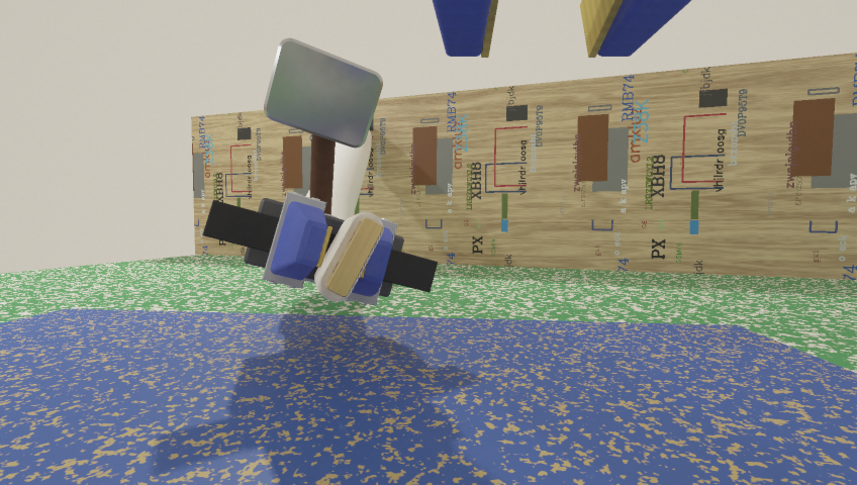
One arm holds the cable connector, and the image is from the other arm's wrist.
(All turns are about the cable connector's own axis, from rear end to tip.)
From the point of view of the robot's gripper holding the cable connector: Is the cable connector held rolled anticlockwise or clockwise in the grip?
Anticlockwise
